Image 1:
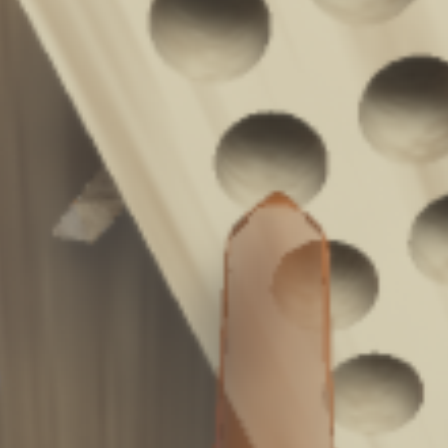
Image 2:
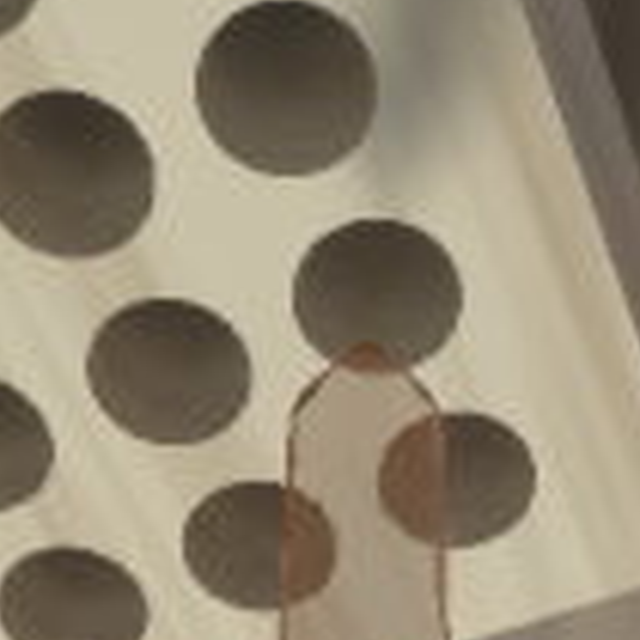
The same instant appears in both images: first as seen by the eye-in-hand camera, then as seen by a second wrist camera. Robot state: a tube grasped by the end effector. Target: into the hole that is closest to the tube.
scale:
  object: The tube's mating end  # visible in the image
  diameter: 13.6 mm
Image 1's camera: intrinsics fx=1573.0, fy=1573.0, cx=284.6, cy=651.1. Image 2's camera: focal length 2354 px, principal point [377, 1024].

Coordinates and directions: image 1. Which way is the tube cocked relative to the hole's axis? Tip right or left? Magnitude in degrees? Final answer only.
0 degrees
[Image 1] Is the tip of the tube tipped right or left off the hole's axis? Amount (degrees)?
0 degrees
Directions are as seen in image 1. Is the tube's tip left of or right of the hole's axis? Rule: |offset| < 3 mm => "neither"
neither
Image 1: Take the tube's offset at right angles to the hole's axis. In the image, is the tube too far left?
No
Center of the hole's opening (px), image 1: [271, 164]
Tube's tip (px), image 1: [277, 202]
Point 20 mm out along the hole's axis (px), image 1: [270, 241]
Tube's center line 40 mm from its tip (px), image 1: [275, 379]
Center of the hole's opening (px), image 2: [377, 298]
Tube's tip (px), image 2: [366, 357]
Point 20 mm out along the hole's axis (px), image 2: [376, 413]
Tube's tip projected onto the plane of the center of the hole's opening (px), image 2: [367, 299]
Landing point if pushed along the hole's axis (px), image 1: [277, 164]
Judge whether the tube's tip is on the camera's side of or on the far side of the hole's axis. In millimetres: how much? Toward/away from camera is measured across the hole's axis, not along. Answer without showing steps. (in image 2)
Far side, 0.1 mm
